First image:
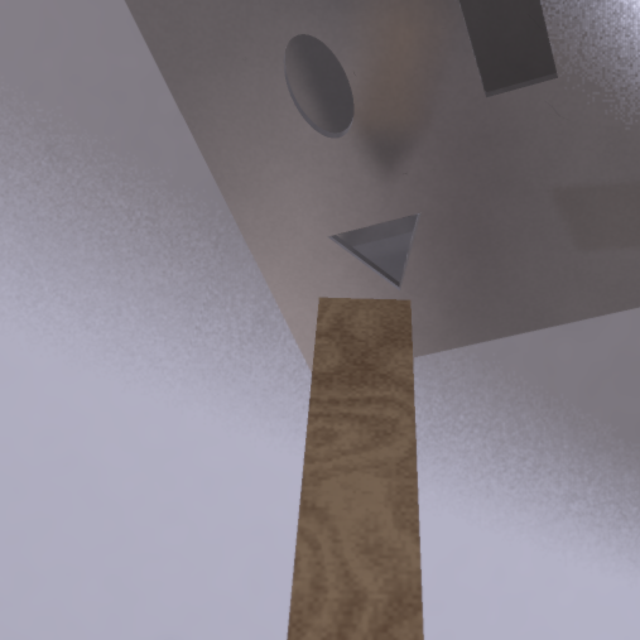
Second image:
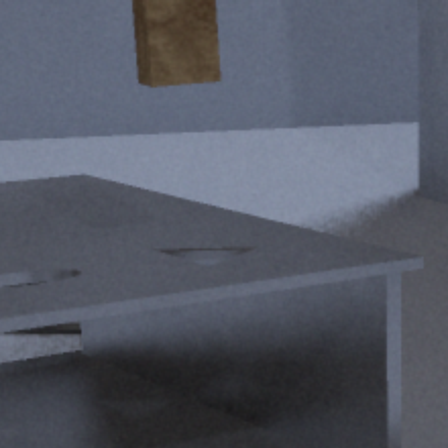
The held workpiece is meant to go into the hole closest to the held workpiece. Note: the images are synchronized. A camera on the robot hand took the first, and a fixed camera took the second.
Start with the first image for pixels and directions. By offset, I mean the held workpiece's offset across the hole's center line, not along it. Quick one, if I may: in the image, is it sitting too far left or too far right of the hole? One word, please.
left
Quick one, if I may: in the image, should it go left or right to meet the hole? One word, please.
right
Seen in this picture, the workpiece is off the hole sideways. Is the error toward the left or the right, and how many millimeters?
Toward the left, 2.0 mm
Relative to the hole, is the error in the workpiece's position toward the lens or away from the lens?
Toward the lens
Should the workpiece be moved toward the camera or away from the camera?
away from the camera
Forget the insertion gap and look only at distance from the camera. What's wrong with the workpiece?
Too close to the camera.
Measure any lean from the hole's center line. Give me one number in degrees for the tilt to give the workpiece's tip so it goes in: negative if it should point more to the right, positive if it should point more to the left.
-2°
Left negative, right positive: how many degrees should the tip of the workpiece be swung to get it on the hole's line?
2°
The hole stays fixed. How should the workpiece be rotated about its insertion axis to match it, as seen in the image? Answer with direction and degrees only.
counterclockwise 20 degrees
